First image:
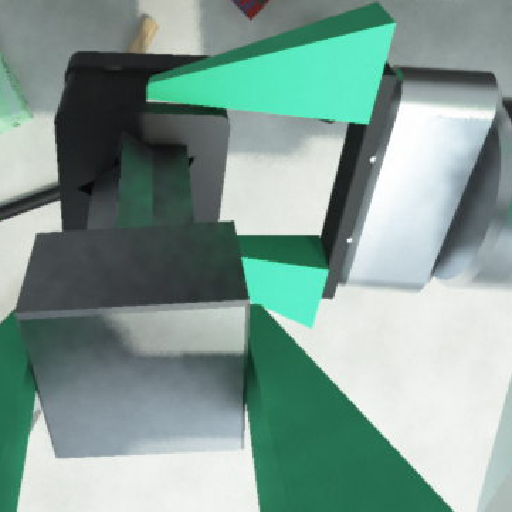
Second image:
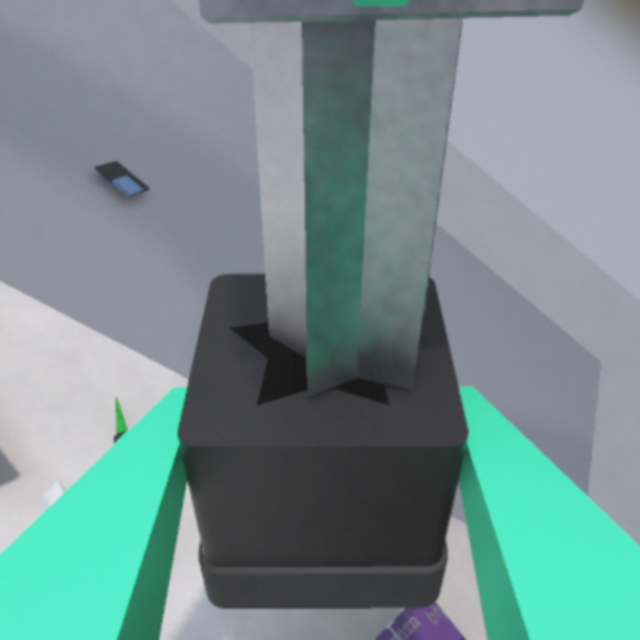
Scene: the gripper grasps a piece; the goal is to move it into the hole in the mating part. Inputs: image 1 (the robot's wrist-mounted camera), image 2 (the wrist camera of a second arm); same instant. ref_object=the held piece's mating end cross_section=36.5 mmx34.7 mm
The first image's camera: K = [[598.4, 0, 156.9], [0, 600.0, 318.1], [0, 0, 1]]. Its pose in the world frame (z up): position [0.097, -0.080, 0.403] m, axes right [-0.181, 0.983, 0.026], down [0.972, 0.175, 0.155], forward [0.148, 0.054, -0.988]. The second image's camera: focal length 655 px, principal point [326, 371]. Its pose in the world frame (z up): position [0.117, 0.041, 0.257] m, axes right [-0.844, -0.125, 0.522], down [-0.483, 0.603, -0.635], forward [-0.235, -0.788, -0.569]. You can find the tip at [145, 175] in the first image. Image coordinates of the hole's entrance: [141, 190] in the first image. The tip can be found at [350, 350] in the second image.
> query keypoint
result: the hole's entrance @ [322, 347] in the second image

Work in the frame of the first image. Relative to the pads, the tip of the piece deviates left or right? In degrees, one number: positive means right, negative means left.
0
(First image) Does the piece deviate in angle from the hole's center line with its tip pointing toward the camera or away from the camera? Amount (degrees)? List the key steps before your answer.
Tip at [145, 175]
50 mm back along its center line: [144, 251]
If it were straight, that would be at [144, 251]
The difference has a component of 0.7 px toward the camera
At about 2.74 px/mm, that's 0.7 / 2.74 = 0.3 mm
Its rear end leans asin(0.3 / 50) = 0° that way
So: 0°
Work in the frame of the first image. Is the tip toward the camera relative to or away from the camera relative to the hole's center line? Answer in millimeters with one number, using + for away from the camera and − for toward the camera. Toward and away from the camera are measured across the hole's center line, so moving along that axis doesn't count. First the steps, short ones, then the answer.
The first image: tip at [145, 175], hole at [141, 190]
The second image: tip at [350, 350], hole at [322, 347]
Let g be the gap along the axis, d the offset away from the first image's camera, and s the offset to the right in the first image
s ≈ 1.6 mm
In the first image it looks -5.4 mm out along the axis: 0.47 g + 0.88 d - 0.01 s = -5.4
In the second image it looks -0.9 mm out along the axis: 0.77 g - 0.64 s = -0.9
Solving: g = 0.2 mm, d = -6.2 mm
So: -6.2
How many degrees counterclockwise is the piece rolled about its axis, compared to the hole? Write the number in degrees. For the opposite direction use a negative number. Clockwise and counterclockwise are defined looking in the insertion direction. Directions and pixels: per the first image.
+6
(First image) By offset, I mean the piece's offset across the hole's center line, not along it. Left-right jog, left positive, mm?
1.6 mm
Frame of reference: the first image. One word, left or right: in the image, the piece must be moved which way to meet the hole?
left
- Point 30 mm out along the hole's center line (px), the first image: [139, 233]
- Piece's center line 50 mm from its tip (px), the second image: [358, 138]
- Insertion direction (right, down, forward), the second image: [0.00, 0.74, 0.67]
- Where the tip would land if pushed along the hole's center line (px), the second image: [350, 351]
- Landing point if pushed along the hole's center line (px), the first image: [145, 175]
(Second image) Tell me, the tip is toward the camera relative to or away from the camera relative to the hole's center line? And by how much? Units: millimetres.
Toward, 1.5 mm
